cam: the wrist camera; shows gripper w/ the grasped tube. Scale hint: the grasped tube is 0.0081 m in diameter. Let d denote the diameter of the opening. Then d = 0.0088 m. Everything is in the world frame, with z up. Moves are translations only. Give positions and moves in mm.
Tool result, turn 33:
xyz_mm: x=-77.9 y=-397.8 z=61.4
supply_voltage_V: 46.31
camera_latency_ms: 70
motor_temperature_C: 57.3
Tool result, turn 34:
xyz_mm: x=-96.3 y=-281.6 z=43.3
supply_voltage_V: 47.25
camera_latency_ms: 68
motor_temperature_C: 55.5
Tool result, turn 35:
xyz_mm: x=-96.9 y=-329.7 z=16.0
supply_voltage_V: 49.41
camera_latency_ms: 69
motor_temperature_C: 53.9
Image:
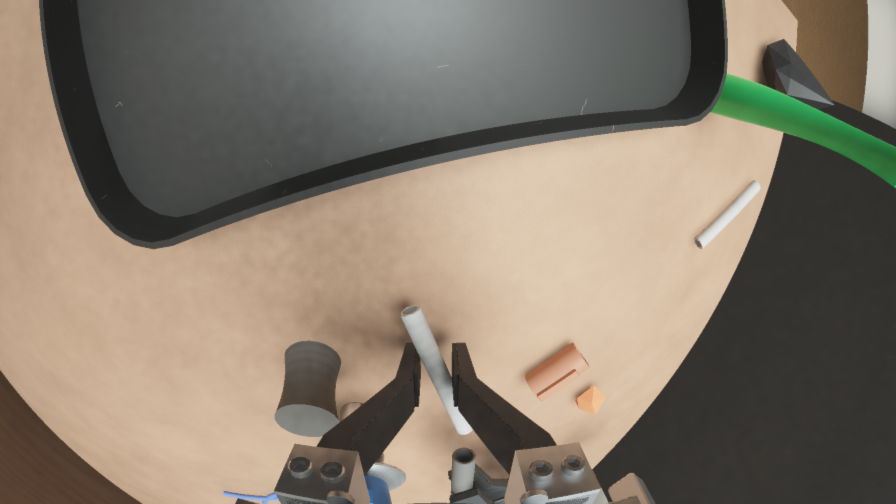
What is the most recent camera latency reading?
69 ms

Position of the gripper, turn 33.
x=-77.9 y=-397.8 z=61.4
